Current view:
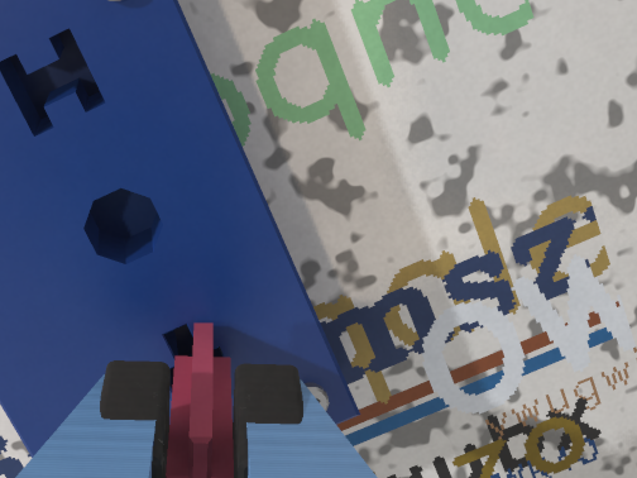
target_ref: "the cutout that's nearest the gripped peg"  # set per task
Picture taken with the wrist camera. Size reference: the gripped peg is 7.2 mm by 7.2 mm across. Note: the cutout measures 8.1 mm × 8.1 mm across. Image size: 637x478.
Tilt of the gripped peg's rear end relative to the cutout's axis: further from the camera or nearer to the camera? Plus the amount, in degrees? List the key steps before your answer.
If it were straight, the gripped peg would be seen about 24° from end-on
It's seen about 26° from end-on
Its rear end leans 26 - 24 = 2° further from the camera, so its leading end points nearer to the camera
Final answer: 2° further

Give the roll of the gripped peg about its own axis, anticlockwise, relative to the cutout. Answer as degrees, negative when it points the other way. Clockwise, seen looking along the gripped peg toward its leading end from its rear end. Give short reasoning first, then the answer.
Across its leading end, its midline runs from (179, 346) to (226, 347)
Matched to the cutout, that would run from (181, 355) to (224, 337)
So it's rolled about 25° clockwise
Final answer: -25

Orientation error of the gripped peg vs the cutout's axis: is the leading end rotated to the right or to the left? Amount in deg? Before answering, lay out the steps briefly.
Leading end at (202, 346)
20 mm back along its center line: (201, 423)
If it were straight, that would be at (214, 418)
The difference has a component of 14.5 px to the left
At about 8.89 px/mm, that's 14.5 / 8.89 = 1.6 mm
Its rear end leans asin(1.6 / 20) = 5° that way, so its leading end points to the right
Final answer: 5° right

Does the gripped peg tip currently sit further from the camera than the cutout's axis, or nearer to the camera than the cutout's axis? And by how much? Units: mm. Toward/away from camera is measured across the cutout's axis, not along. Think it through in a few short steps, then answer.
Leading end at (202, 346), cutout at (188, 355)
Gap along the axis ≈ 0.5 mm
Pushed straight in, it lands at (202, 345)
Its miss has a component of 8.2 px nearer to the camera
Scale that way ≈ 6.98 px/mm
Offset = 8.2 / 6.98 = 1.2 mm
Final answer: 1.2 mm nearer

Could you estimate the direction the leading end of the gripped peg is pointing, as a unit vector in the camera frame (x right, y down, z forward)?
[0.03, -0.40, 0.92]

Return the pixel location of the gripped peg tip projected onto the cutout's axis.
(188, 357)

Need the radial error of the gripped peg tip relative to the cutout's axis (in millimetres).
2.4
